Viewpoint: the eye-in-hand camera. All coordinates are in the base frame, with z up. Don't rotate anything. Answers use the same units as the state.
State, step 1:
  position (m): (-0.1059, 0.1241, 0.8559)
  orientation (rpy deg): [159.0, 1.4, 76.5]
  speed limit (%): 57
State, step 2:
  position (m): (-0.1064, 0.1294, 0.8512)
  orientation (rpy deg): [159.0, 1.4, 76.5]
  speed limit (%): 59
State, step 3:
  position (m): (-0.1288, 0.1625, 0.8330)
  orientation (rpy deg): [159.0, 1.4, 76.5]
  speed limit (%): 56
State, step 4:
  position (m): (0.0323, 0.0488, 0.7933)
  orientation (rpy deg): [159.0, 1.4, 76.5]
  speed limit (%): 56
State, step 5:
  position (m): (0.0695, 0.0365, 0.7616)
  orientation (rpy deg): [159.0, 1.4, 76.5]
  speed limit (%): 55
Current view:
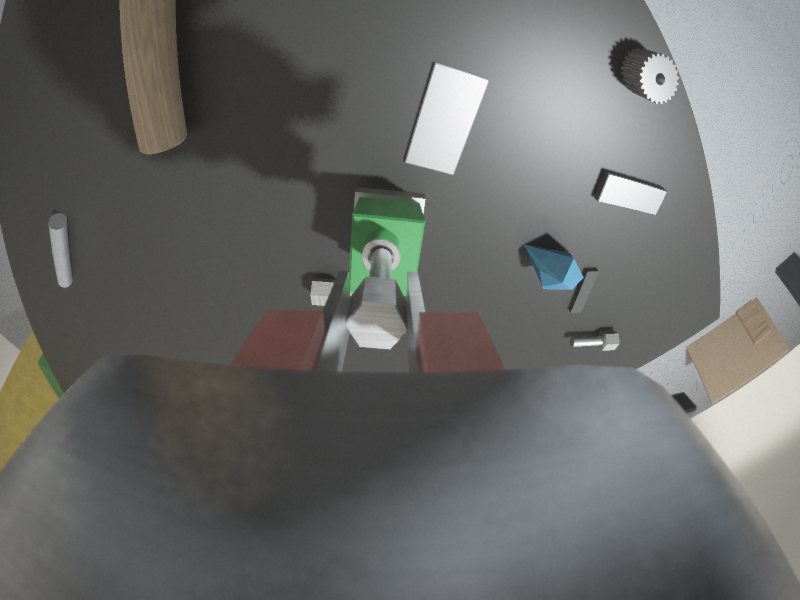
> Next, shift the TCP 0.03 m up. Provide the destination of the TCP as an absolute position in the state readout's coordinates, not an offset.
(0.0695, 0.0365, 0.7916)
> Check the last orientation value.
[159.0, 1.4, 76.5]
